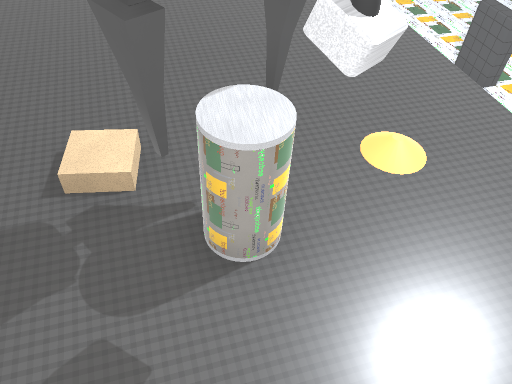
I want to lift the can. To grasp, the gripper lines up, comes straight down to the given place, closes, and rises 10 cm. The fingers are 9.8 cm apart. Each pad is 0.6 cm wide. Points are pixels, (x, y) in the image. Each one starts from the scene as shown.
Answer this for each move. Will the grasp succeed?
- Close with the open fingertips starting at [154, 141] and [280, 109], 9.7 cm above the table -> No.
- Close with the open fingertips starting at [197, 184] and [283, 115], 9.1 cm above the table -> Yes.
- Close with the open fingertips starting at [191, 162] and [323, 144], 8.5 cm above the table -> Yes.
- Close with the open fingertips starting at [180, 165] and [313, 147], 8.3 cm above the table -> Yes.
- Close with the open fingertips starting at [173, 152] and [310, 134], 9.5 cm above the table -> Yes.
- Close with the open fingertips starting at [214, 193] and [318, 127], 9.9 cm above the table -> No.
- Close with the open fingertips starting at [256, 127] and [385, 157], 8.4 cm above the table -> No.
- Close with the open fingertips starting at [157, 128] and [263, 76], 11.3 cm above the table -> No.
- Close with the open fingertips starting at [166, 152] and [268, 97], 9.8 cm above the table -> No.
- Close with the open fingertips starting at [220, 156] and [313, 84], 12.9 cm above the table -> No.
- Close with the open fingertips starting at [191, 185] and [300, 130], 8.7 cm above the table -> Yes.
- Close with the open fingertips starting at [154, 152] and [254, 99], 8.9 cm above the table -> No.
